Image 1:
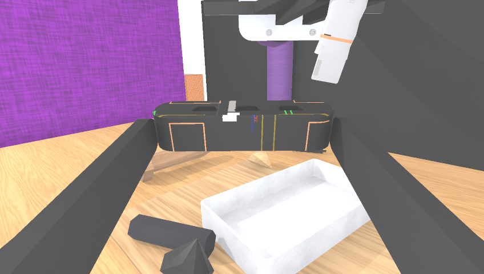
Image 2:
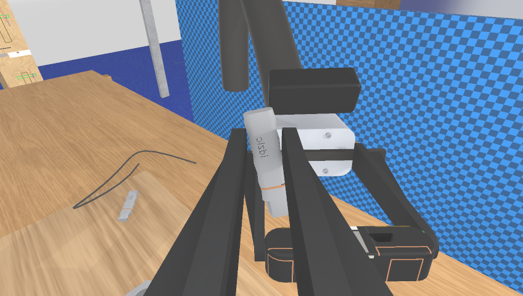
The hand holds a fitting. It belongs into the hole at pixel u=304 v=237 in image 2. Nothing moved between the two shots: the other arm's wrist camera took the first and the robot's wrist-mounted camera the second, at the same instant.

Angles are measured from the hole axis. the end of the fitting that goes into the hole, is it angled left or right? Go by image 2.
right
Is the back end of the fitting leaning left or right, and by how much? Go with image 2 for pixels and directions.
Left, 11°
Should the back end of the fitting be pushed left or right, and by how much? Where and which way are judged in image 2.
Right, 11°
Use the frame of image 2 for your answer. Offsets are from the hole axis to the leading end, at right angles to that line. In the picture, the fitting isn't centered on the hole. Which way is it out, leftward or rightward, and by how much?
Leftward, 11 mm
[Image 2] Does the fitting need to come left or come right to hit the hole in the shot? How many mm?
Right, 11 mm
